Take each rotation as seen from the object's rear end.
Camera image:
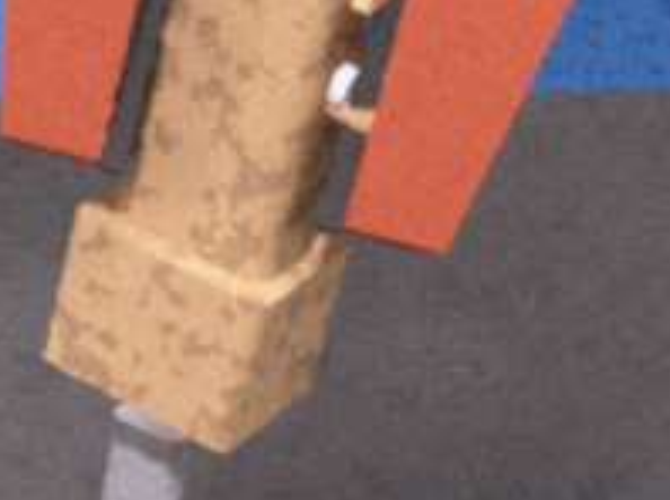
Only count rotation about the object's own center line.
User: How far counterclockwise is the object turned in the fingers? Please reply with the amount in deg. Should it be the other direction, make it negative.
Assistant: -22
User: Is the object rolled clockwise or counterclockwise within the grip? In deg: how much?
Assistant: 22 degrees clockwise
